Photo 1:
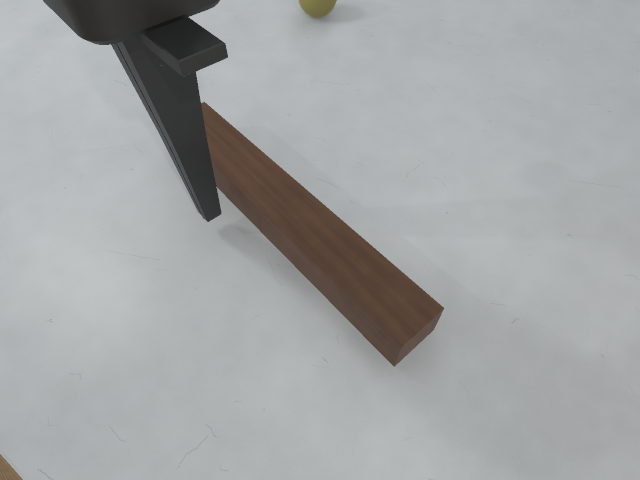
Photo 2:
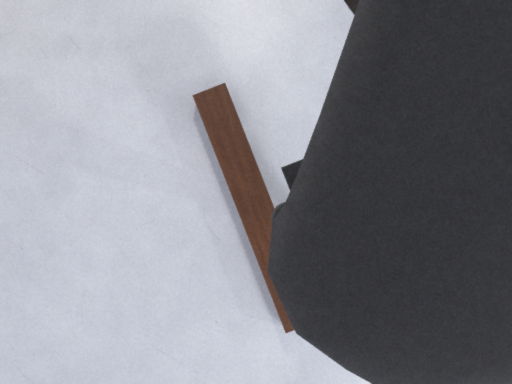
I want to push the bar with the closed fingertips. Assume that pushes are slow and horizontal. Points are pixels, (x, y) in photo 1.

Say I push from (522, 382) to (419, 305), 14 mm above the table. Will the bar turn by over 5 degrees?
No
